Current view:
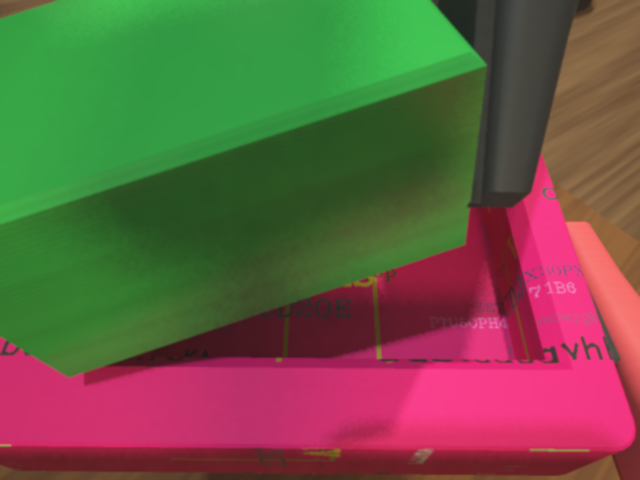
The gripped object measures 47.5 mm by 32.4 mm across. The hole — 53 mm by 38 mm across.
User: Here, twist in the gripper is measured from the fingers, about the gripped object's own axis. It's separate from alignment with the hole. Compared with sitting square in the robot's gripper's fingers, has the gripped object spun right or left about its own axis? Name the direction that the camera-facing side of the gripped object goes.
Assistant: Right

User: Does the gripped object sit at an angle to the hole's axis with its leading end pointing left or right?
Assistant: Right

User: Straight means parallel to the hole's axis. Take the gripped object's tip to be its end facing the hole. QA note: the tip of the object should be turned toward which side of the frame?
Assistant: Left

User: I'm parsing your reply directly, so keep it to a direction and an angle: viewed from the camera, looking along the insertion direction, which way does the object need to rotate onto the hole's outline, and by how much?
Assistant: clockwise 16°

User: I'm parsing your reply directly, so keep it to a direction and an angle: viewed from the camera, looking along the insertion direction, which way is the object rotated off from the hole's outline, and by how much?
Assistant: counterclockwise 16°

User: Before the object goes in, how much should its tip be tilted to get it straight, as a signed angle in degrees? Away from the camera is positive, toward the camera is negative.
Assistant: +2°

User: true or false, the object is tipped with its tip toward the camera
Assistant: true

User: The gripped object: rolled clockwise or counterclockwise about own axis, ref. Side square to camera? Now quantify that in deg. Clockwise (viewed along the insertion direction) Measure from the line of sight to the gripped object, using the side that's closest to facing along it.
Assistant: 8 degrees clockwise
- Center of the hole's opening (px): (333, 226)
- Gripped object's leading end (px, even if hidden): (246, 212)
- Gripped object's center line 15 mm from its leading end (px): (206, 129)
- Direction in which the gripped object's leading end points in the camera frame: [0.17, 0.57, 0.80]
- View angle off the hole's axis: 36 degrees
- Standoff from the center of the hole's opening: 5 mm
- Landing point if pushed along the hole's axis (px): (250, 232)
